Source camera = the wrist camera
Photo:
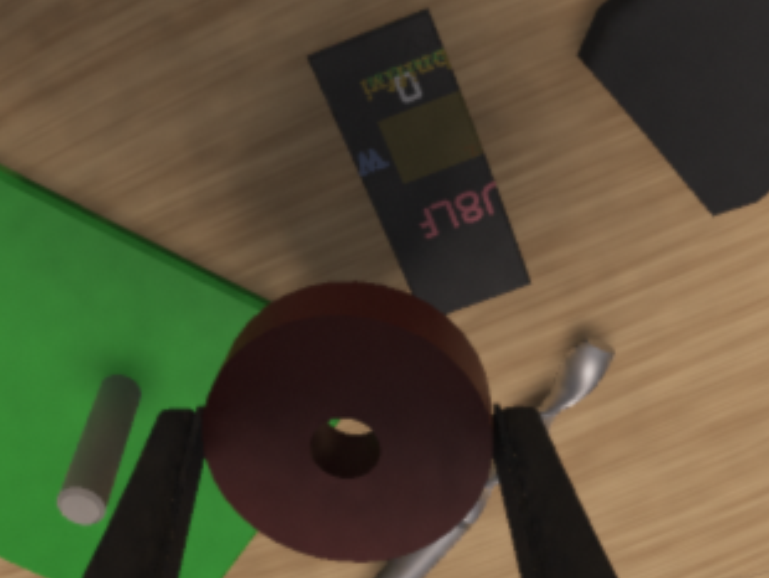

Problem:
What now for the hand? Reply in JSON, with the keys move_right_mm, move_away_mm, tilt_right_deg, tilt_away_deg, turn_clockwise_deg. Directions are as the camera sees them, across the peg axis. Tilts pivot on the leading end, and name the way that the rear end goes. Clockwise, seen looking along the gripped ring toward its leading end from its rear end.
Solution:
{"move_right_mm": -28.5, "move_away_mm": 27.2, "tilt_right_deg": 8, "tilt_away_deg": 4, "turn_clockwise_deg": 0}
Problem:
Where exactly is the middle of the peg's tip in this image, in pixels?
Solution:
x=79, y=509
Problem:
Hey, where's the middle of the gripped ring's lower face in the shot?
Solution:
x=354, y=406
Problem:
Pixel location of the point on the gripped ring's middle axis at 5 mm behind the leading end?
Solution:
x=348, y=430
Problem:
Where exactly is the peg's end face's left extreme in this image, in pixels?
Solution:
x=60, y=505
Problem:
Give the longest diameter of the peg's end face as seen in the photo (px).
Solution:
40 px
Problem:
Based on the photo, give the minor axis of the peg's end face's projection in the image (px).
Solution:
27 px
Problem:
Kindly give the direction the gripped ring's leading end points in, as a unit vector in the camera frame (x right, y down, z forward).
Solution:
[0.12, -0.38, 0.92]
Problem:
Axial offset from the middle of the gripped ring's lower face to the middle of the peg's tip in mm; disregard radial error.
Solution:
4 mm
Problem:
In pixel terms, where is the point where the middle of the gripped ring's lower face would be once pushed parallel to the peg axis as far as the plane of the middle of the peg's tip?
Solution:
x=353, y=383
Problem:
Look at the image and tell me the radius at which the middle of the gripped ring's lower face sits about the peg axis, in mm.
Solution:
39 mm
